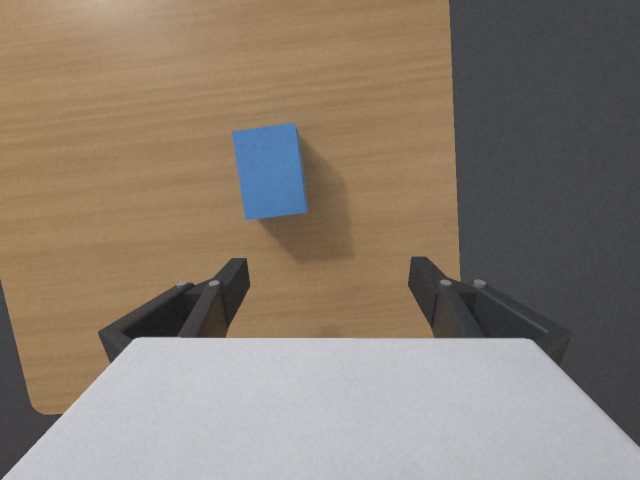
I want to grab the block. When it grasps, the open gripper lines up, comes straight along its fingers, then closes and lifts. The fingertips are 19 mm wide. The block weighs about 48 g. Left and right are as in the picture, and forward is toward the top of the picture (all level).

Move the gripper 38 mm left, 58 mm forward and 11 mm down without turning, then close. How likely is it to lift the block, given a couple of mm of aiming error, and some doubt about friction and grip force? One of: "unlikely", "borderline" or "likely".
borderline

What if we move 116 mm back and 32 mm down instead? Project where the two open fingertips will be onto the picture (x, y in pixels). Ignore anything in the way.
(265, 410) and (390, 411)

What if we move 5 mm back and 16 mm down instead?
(256, 274) and (401, 273)

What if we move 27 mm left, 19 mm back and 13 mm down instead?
(215, 295) and (360, 295)
